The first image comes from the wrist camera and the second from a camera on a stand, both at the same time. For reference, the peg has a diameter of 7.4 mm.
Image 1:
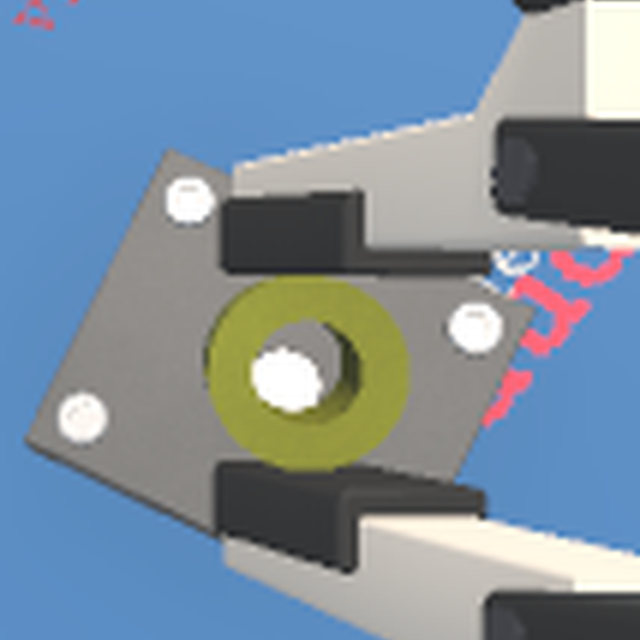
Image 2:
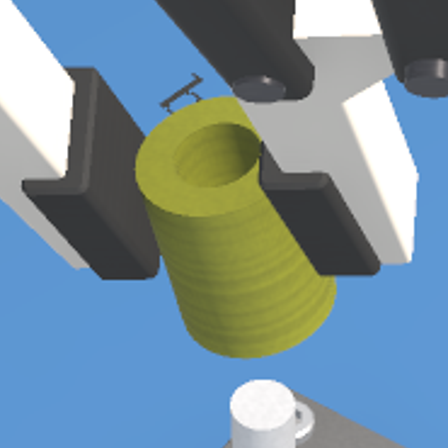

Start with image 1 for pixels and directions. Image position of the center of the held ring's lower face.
(293, 362)

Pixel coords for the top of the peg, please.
(283, 385)

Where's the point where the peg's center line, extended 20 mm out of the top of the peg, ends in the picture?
(294, 358)

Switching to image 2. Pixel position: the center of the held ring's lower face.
(259, 300)

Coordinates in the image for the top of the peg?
(262, 404)

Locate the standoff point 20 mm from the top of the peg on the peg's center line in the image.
(259, 286)

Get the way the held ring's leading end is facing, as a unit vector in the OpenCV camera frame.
[0.20, 0.57, 0.80]

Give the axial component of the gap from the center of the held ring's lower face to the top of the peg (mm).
18 mm

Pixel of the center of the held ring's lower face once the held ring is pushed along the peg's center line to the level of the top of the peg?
(262, 404)

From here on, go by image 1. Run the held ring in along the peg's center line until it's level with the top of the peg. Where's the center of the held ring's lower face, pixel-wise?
(283, 385)

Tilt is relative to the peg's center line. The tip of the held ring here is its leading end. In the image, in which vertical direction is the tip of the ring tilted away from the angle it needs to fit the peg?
Up

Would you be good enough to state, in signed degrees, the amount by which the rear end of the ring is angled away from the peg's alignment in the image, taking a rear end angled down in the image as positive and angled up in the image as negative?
+11°

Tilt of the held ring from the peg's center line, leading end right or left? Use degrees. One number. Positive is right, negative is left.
1

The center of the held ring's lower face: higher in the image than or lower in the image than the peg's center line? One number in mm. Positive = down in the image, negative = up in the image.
0

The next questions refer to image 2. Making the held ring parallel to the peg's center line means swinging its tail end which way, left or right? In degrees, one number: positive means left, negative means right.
-10
